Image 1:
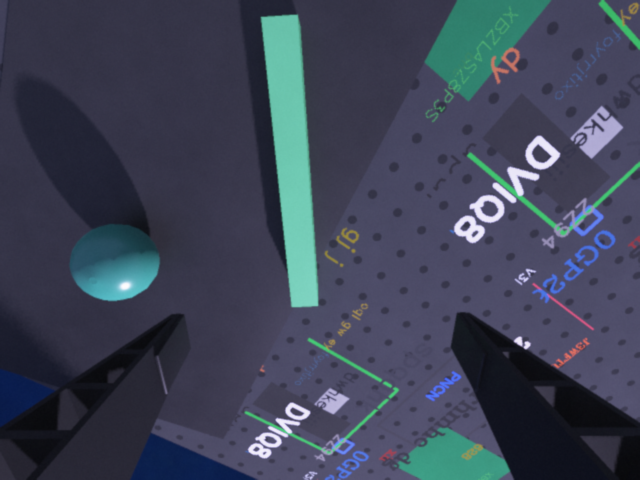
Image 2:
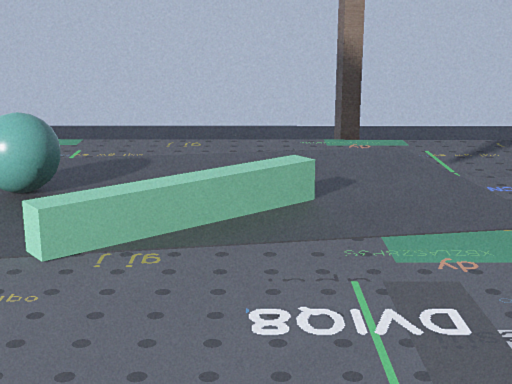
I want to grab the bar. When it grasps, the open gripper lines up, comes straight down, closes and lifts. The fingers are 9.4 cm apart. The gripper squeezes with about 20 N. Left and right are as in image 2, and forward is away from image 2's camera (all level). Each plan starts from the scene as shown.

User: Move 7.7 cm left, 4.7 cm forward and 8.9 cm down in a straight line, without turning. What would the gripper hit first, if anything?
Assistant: The ball

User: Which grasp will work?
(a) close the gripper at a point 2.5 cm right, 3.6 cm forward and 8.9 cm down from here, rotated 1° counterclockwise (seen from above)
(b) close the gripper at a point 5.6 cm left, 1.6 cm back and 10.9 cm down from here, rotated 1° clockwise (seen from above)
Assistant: (b)

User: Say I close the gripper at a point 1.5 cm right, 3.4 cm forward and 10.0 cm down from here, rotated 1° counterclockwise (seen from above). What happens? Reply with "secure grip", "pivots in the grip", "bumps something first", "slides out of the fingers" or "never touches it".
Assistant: secure grip

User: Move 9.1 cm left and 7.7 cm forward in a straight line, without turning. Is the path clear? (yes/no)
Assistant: yes

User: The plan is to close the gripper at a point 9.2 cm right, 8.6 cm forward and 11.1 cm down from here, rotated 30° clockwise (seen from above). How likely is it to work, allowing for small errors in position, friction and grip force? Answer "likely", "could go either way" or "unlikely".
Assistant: unlikely

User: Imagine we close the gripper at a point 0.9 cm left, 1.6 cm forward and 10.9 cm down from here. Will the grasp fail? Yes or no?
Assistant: No
